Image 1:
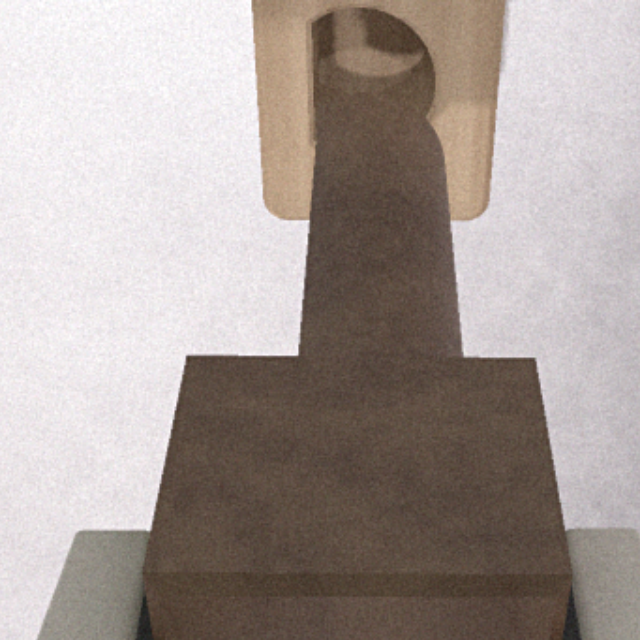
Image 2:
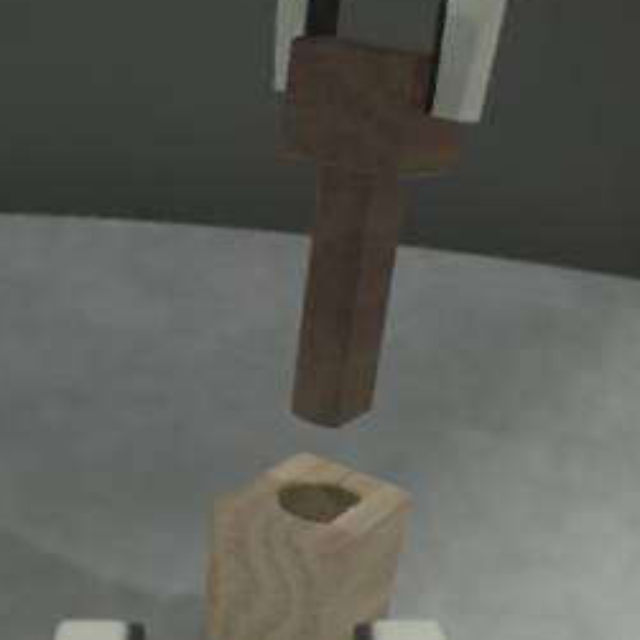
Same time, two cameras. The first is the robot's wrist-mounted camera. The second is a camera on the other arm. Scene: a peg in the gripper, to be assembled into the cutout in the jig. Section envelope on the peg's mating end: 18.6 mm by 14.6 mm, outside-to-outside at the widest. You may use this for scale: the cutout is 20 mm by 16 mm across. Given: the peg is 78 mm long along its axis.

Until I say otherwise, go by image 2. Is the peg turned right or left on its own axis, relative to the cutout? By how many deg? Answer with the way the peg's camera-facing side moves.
0°
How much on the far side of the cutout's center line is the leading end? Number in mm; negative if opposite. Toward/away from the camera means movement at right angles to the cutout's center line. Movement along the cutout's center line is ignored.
1
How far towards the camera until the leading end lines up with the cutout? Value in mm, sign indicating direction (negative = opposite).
1
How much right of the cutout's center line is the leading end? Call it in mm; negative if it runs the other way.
0
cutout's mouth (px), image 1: (359, 86)
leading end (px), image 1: (365, 168)
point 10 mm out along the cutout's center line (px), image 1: (359, 120)
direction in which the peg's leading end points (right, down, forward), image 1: [-0.01, -0.65, 0.76]
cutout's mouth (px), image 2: (322, 500)
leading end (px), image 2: (333, 411)
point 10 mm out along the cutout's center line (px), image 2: (328, 459)
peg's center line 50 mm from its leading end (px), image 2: (365, 182)
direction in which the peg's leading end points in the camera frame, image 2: [-0.11, 0.86, 0.50]
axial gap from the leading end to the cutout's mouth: 21 mm
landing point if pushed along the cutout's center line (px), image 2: (321, 498)
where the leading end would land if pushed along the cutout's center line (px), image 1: (365, 92)
